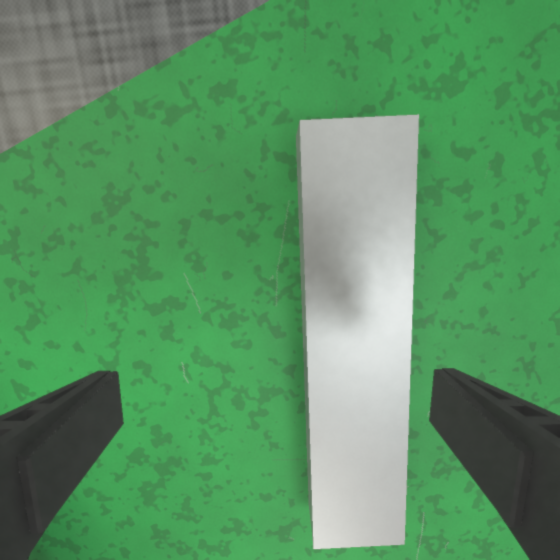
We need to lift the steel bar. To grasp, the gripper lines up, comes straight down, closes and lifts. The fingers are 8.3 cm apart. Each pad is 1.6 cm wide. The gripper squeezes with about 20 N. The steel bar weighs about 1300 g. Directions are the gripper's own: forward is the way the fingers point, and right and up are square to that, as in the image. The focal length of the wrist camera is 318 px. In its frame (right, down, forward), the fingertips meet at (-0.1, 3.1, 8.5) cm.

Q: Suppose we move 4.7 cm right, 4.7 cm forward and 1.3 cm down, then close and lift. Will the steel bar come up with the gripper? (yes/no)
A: yes

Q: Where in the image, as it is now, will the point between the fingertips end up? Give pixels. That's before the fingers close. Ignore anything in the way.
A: (388, 362)

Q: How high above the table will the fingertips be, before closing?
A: 1.6 cm

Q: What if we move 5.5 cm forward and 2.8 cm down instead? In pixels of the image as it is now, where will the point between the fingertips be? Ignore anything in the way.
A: (277, 386)

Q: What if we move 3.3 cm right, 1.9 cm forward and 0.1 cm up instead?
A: (376, 360)

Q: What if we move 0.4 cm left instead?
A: (263, 396)

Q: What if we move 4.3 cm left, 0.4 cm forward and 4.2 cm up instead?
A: (110, 238)

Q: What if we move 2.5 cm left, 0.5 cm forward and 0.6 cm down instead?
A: (190, 406)

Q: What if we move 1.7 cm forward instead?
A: (276, 367)

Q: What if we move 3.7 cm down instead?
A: (277, 512)
